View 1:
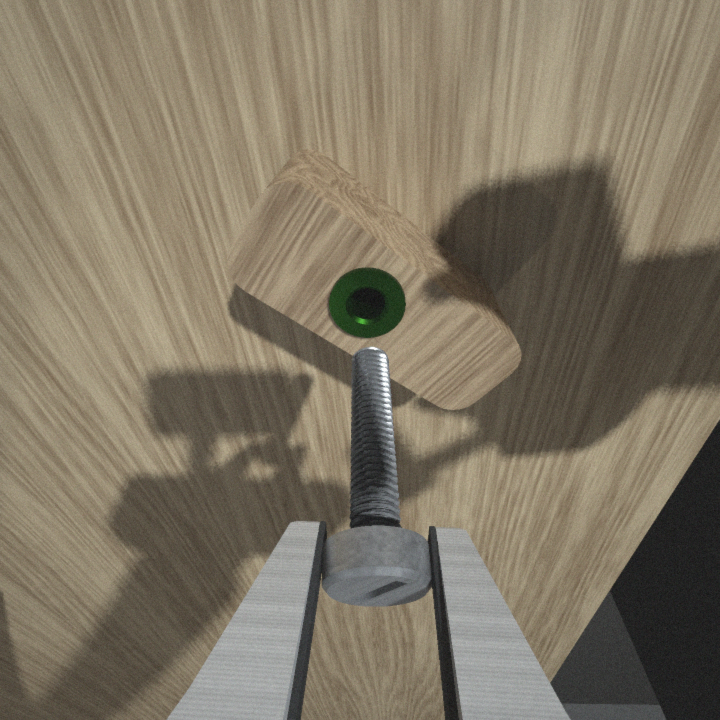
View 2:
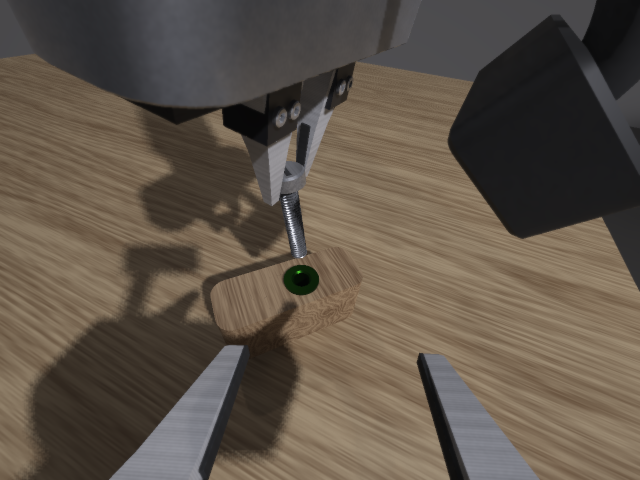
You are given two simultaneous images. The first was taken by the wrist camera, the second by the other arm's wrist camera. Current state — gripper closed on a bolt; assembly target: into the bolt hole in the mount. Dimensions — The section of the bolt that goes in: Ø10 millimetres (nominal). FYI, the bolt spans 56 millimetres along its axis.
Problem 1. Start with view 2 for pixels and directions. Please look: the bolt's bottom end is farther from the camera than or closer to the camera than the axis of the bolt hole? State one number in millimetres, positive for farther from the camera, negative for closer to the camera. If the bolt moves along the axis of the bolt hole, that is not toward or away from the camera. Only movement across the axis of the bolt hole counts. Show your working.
View 2: tip at (299, 253), bolt hole at (301, 278)
View 1: tip at (370, 359), bolt hole at (367, 306)
Let g be the gap along the axis, d the offset away from view 2's camera, and s the offset to the right in view 2
s ≈ -1.7 mm
In view 2 it looks 15.4 mm out along the axis: 0.6 g + 0.8 d + 0.01 s = 15.4
In view 1 it looks 1.2 mm across the axis (right is positive): -0.85 d - 0.53 s = 1.2
Solving: g = 26.2 mm, d = -0.4 mm
So: -0.4
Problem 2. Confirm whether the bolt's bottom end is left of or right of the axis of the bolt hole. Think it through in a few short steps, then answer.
Tip at (299, 253), bolt hole at (301, 278)
Gap along the axis ≈ 26.4 mm
Pushed straight in, it lands at (299, 278)
Its miss has a component of 2.4 px left
Scale that way ≈ 1.46 px/mm
Offset = 2.4 / 1.46 = 1.6 mm
So: Left
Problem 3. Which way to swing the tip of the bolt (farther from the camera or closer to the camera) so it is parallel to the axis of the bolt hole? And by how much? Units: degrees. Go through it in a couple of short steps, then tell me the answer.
If it were straight, the bolt would be seen about 42° from end-on
It's seen about 45° from end-on
Its back end leans 45 - 42 = 3° farther from the camera, so its tip points closer to the camera
So: Farther, 3°
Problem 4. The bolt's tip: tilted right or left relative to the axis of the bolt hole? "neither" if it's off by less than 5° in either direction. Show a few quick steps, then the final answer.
Tip at (299, 253)
50 mm back along its center line: (286, 181)
If it were straight, that would be at (299, 183)
The difference has a component of 13.3 px left
At about 2.09 px/mm, that's 13.3 / 2.09 = 6.4 mm
Its back end leans asin(6.4 / 50) = 7° that way, so its tip points right
So: Right
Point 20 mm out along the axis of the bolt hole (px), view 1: (366, 341)
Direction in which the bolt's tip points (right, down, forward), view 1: [0.00, -0.70, 0.71]
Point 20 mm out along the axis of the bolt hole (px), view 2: (301, 259)
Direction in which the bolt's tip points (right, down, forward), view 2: [0.07, 0.72, 0.69]
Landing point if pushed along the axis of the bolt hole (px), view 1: (370, 309)
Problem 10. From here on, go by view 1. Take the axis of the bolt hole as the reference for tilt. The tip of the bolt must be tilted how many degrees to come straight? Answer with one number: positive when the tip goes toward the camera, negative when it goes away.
-7°
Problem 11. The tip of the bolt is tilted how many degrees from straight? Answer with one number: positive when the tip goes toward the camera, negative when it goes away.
+7°
